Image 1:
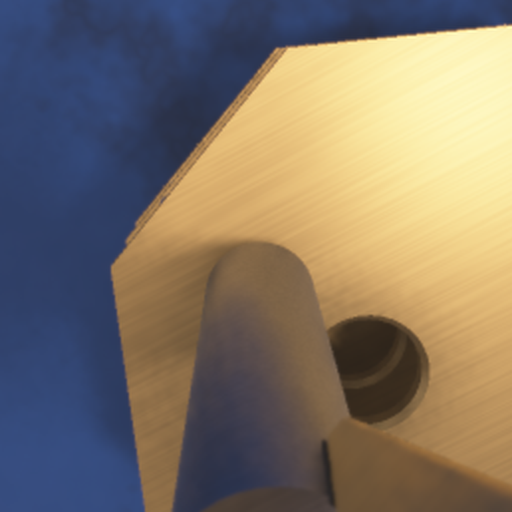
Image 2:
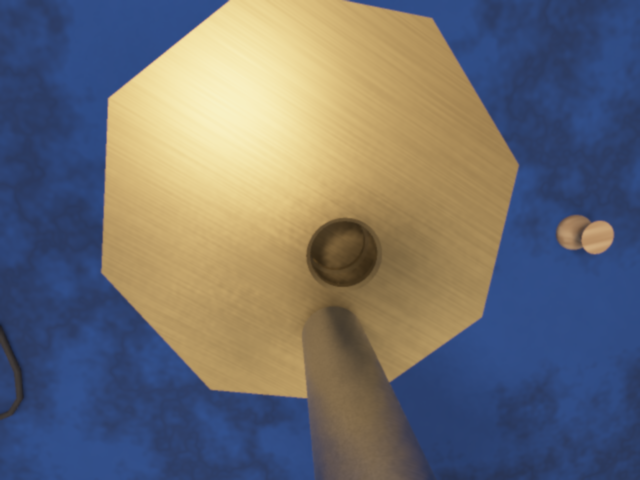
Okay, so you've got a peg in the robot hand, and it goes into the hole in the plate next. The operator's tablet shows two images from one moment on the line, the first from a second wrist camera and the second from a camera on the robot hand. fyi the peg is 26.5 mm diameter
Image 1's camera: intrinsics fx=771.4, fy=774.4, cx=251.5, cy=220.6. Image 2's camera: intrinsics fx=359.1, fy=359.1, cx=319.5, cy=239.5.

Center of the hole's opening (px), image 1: (366, 375)
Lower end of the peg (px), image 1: (260, 294)
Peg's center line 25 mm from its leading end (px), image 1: (262, 333)
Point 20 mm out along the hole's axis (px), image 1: (381, 411)
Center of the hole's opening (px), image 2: (344, 255)
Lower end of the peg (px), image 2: (332, 335)
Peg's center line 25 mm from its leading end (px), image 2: (341, 366)
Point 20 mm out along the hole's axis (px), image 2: (352, 268)
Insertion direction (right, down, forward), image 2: [-0.07, -0.19, 0.98]
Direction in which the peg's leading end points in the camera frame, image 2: [-0.09, -0.19, 0.98]
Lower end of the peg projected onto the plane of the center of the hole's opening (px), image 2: (332, 333)
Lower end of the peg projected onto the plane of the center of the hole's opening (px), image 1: (259, 292)
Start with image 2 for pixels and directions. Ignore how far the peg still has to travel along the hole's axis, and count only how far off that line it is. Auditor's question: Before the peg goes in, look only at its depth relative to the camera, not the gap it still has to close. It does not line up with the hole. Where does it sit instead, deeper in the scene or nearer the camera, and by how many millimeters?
Deeper in the scene, 31.1 mm
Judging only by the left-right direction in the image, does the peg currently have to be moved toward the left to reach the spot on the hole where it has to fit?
No
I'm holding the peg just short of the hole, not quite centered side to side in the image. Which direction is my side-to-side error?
Leftward.
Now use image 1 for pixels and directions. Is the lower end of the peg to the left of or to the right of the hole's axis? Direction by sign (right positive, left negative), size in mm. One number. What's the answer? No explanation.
-20.3
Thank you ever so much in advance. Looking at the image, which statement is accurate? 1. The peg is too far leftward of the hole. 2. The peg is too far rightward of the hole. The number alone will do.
1
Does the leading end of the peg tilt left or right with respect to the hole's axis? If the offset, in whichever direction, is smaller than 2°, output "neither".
neither
